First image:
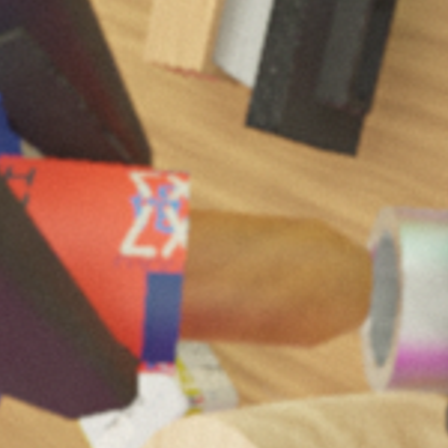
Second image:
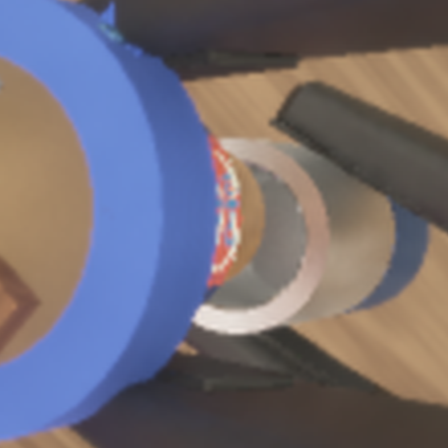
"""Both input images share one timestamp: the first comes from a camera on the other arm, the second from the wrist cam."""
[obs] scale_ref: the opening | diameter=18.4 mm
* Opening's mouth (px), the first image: (380,299)
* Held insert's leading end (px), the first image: (364,287)
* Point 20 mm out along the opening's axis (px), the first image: (230,291)
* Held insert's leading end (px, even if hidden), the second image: (218,216)
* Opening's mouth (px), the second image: (231,235)
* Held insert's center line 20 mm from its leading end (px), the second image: (145,215)
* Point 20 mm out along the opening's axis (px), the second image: (160,239)
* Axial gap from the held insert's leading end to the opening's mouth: 1.7 mm
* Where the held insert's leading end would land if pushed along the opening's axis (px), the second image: (223,216)
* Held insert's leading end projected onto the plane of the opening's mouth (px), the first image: (376,288)
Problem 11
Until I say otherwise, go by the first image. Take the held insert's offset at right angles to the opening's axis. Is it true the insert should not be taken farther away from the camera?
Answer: Yes
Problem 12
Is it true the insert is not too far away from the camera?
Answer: No
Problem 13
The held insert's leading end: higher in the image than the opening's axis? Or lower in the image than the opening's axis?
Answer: Higher
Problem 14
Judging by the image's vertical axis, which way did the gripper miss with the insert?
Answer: Up
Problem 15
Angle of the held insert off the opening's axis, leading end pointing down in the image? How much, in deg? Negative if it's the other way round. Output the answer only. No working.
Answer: 0.9
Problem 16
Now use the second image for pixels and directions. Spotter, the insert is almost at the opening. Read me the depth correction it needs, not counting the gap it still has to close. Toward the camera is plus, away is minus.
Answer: +1.0 mm
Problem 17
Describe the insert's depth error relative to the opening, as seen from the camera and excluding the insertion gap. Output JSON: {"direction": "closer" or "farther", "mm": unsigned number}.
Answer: {"direction": "farther", "mm": 1.0}
